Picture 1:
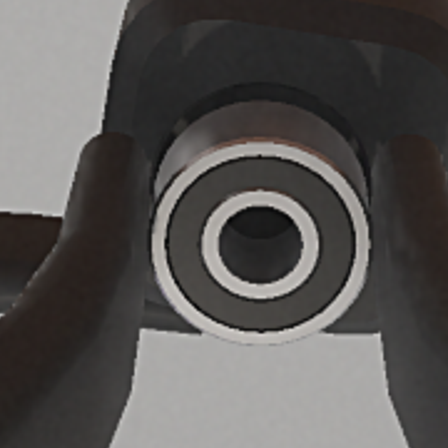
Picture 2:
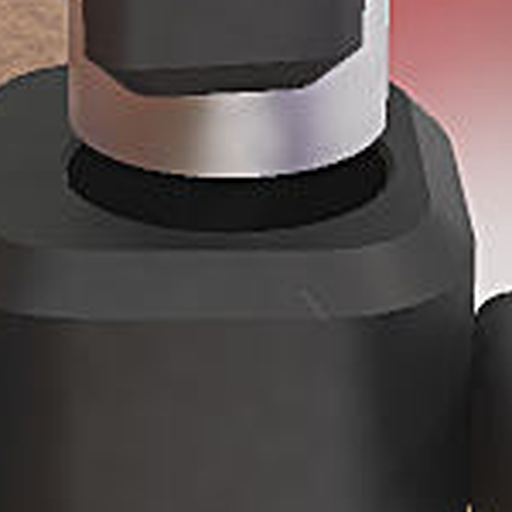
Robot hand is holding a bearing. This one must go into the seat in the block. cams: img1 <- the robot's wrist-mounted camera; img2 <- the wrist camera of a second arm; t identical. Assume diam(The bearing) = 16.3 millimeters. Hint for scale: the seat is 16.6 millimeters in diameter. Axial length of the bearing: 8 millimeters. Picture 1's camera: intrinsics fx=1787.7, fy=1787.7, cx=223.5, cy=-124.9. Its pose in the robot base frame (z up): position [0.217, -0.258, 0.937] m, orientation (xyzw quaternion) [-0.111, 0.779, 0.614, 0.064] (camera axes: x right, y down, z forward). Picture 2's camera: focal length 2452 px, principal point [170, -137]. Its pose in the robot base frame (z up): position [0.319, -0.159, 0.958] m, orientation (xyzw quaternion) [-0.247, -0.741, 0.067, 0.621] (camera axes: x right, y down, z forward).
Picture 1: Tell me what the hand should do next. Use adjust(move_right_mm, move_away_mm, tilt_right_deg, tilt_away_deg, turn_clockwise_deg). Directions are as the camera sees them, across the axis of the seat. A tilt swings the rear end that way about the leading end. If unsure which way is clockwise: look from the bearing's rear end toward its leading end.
adjust(0.0, 0.0, 0, 0, 0)
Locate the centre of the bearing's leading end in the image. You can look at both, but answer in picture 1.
[260, 201]
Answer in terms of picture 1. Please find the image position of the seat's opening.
[260, 187]
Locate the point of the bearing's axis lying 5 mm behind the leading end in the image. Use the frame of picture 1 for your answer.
[260, 229]
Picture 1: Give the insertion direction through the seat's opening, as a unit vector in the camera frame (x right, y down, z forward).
[0.02, -0.22, 0.97]
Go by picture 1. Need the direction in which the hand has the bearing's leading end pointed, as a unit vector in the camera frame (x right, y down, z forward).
[0.02, -0.22, 0.97]
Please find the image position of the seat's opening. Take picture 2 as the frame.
[227, 161]
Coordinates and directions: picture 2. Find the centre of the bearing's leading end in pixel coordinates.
[227, 113]
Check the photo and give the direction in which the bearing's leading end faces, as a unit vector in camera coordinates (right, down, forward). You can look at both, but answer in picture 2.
[0.00, 0.96, 0.28]
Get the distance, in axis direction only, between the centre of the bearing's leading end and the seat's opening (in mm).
3
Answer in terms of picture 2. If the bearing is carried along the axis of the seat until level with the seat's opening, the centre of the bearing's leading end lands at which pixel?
[227, 161]
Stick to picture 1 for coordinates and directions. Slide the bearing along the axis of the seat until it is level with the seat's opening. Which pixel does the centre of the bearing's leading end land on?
[260, 187]
